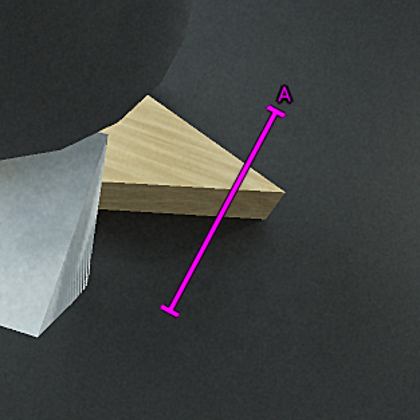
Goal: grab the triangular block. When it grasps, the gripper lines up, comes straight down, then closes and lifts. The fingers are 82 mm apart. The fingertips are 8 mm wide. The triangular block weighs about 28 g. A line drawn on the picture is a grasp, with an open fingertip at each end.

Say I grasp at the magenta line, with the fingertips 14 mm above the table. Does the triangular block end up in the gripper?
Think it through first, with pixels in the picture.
Open fingertips: (169, 310) and (275, 111)
Way in: clear.
The fingers overlap it by 14 mm from their tips.
Width at the pads: 11 mm
Once gripped, the pads press on it about 20° from head-on.
Weight: about 28 g
Center of mass: (144, 159), 33 mm horizontally from the middle of where it's gripped
The pads can hold that.
Answer: Yes.
